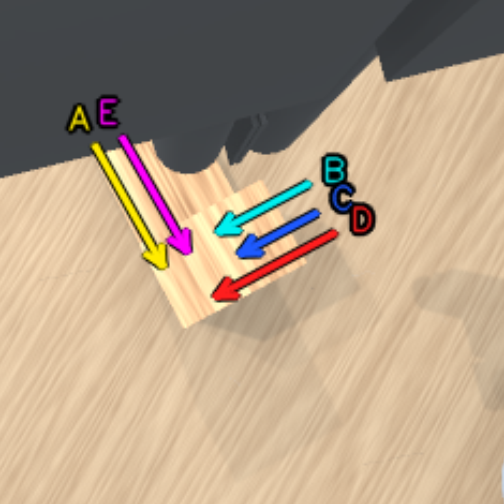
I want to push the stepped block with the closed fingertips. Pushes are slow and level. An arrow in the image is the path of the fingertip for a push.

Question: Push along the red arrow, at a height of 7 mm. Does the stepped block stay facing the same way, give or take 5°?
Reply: No.
